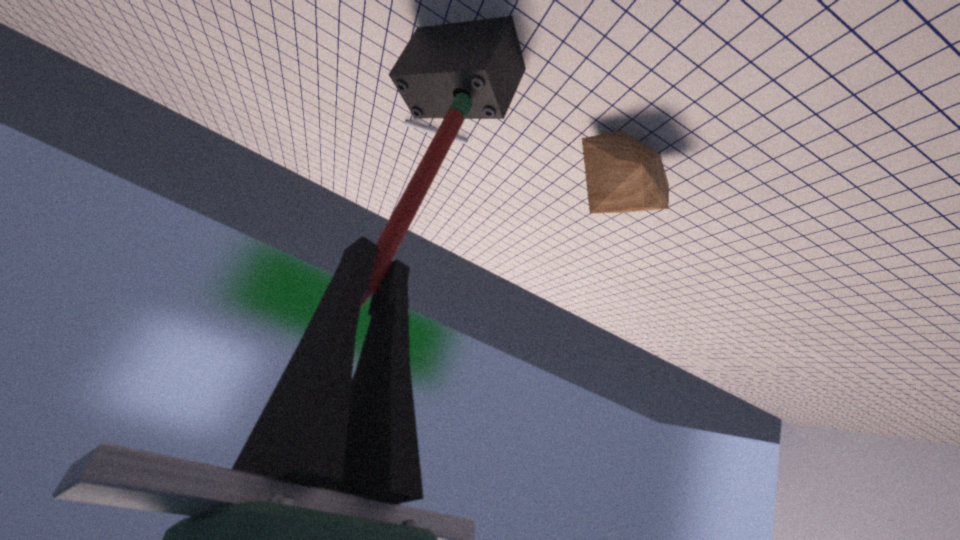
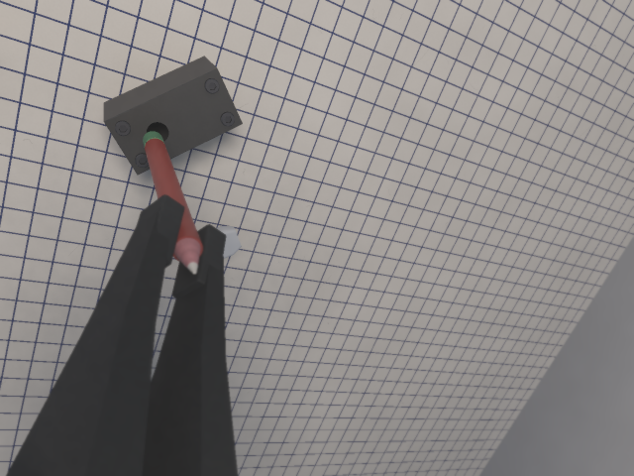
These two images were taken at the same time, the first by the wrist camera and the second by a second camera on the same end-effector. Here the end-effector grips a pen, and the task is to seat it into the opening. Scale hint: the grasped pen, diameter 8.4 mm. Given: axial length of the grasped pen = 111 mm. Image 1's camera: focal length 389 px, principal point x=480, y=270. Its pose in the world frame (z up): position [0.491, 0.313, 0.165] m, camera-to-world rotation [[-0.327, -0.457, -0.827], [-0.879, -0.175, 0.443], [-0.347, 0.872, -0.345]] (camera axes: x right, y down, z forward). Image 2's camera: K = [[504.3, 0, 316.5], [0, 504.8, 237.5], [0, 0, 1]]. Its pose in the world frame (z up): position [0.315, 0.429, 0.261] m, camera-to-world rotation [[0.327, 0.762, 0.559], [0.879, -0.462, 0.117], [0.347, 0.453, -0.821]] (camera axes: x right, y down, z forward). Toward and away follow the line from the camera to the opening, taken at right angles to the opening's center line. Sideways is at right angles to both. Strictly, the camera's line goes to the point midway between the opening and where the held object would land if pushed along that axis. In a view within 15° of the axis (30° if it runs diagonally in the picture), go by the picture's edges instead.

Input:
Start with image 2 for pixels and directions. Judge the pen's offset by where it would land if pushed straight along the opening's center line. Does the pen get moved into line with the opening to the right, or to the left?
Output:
right

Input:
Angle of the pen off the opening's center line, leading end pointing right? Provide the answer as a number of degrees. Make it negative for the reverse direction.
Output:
-1

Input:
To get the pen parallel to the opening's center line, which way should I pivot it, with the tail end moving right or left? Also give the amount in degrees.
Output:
1 degree left

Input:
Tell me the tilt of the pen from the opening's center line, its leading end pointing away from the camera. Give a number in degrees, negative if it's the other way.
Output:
-1

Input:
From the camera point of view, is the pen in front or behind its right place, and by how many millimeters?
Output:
Behind, 2 mm

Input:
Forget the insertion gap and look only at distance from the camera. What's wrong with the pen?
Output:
Too far from the camera.
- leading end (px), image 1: x=464, y=99
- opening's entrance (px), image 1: x=462, y=96
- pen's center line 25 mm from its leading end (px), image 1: x=443, y=139
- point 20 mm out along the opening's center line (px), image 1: x=445, y=128
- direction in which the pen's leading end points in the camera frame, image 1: [0.36, -0.86, 0.36]
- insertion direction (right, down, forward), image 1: [0.35, -0.87, 0.34]
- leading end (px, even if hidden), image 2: x=152, y=139
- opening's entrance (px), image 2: x=157, y=132
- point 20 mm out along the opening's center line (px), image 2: x=162, y=146
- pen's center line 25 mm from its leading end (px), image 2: x=158, y=159
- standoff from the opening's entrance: 0.003 m
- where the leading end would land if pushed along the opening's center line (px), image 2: x=152, y=137
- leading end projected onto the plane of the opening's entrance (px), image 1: x=467, y=94

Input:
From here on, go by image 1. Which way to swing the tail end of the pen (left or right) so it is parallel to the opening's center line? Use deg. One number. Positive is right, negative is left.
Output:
1

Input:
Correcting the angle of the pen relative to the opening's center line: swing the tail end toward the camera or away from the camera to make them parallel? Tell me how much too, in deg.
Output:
0 degrees

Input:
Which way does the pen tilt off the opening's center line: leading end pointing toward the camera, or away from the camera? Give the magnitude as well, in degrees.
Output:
0 degrees
